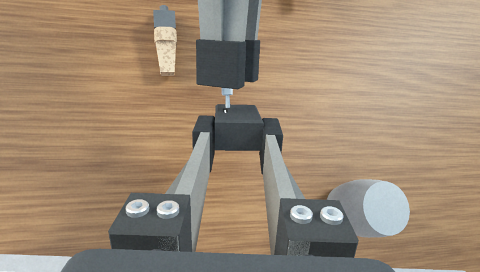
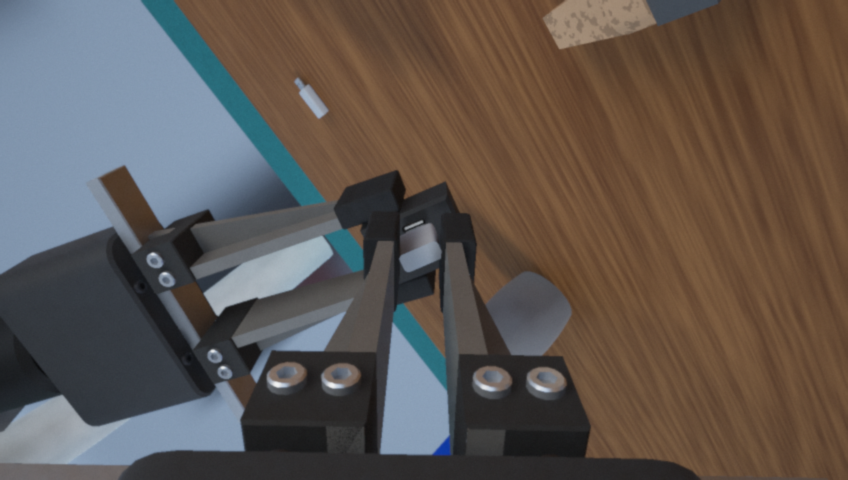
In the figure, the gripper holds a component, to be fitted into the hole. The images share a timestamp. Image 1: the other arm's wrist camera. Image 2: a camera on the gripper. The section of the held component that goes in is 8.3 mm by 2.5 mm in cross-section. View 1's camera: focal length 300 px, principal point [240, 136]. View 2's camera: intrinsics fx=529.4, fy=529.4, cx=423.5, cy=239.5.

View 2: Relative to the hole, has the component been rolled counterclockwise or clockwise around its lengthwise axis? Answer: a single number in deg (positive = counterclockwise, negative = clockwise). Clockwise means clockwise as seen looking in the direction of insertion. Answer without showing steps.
-0.7
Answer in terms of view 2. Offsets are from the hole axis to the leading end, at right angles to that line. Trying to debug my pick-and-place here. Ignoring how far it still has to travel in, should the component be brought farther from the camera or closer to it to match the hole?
Closer
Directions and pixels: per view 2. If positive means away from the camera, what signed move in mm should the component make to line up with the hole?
-0.8 mm
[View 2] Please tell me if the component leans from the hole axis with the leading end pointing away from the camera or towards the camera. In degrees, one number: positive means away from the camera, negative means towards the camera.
+5.5
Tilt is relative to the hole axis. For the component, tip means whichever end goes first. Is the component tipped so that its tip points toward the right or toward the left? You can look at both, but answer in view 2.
Its tip points toward the left.
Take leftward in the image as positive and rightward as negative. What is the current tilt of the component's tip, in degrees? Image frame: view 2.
3.0°
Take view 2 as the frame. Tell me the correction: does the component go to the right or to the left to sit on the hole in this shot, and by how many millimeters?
To the left, 1.2 millimeters
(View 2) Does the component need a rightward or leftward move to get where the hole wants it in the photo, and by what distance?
Leftward, 1.2 mm
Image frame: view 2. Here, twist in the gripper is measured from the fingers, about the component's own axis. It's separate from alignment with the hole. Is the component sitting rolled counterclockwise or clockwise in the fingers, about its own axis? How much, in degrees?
25.0° counterclockwise
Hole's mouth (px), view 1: [225, 110]
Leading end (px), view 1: [227, 106]
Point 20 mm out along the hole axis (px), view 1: [226, 73]
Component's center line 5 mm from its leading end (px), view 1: [227, 97]
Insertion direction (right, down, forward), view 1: [-0.03, 0.94, 0.35]
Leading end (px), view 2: [417, 230]
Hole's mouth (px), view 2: [413, 226]
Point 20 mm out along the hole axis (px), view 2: [412, 250]
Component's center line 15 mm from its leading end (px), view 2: [419, 244]
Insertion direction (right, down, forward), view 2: [0.00, -0.39, 0.92]
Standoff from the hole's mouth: 1.9 mm
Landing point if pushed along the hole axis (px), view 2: [417, 228]
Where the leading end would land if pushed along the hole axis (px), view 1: [227, 110]
